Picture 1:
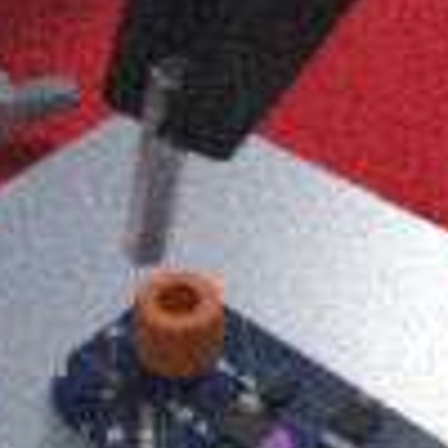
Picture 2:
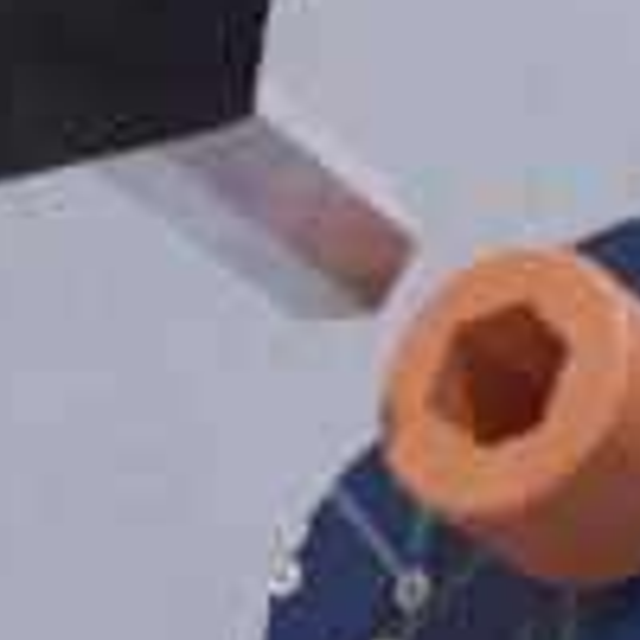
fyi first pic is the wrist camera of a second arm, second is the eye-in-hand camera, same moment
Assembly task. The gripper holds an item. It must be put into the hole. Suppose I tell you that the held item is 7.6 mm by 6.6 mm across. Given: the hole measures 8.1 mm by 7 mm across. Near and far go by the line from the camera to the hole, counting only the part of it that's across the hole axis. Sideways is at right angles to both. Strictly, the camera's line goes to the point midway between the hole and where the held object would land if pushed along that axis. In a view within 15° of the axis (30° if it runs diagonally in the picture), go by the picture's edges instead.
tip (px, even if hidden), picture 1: x=144, y=254
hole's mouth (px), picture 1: x=177, y=299
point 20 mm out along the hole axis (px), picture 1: x=177, y=200
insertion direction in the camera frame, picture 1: [-0.01, 0.83, 0.56]
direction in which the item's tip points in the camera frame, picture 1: [-0.15, 0.78, 0.61]
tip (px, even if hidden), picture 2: x=351, y=255
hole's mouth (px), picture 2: x=496, y=377
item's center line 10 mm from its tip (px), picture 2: x=246, y=174
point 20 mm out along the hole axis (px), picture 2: x=244, y=193
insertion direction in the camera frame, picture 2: [0.57, 0.27, 0.77]
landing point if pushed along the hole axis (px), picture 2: x=420, y=306
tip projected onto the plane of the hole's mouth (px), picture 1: x=145, y=281
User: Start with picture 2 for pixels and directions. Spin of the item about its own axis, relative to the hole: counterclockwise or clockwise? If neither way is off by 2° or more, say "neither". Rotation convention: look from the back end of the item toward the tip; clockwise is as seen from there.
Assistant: clockwise
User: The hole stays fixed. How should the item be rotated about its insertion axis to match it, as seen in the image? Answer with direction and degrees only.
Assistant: counterclockwise 13 degrees
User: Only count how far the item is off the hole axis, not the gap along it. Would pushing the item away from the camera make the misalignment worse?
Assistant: Yes
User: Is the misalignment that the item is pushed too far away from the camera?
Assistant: Yes
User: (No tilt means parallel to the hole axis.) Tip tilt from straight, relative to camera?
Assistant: 9° away from the camera.
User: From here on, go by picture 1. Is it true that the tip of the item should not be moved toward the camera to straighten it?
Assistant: No
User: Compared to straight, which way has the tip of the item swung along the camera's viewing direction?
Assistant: Away from the camera
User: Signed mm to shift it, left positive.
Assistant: -5.1 mm
